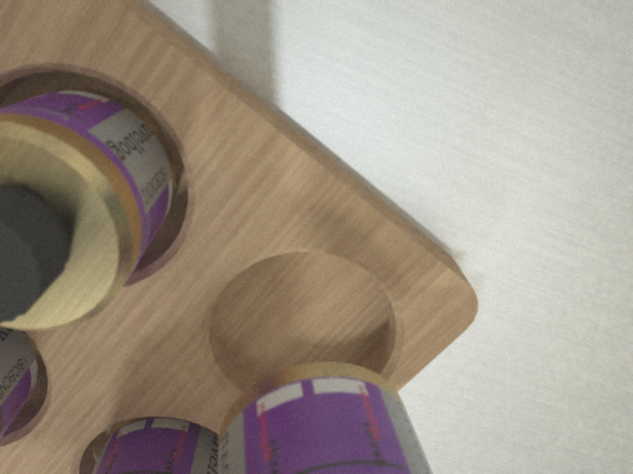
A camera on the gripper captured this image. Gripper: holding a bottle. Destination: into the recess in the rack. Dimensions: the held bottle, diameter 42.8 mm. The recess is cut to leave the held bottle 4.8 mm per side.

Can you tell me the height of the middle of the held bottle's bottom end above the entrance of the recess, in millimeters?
28.4

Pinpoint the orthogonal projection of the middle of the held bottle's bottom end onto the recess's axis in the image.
(305, 414)

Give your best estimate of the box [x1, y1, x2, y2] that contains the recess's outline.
[207, 255, 397, 413]

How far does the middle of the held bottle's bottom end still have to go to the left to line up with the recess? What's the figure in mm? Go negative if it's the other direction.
1.6

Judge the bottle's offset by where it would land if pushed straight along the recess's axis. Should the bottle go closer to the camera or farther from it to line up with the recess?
Closer

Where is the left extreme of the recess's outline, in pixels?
(208, 344)

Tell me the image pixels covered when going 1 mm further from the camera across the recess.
3.0

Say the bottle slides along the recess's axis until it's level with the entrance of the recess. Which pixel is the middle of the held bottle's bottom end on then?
(309, 353)

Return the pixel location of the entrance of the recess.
(303, 340)

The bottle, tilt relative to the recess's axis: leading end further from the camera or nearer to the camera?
Nearer

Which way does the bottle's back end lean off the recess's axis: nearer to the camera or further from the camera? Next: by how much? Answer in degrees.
3.1° further

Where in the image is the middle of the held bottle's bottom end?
(313, 429)

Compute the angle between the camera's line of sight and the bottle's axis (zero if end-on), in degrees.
48.0

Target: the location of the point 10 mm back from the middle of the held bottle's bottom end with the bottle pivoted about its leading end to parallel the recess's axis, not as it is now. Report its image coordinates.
(314, 464)

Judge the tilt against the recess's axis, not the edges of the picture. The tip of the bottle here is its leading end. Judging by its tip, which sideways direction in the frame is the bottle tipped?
Left

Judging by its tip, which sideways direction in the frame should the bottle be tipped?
Right

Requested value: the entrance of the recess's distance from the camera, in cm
14.5 cm

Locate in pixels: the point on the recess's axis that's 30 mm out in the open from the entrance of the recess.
(305, 419)

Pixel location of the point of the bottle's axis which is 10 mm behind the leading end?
(320, 465)

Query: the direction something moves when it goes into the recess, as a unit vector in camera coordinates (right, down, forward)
[-0.04, -0.40, 0.91]

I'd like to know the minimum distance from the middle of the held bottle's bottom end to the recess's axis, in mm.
4.9
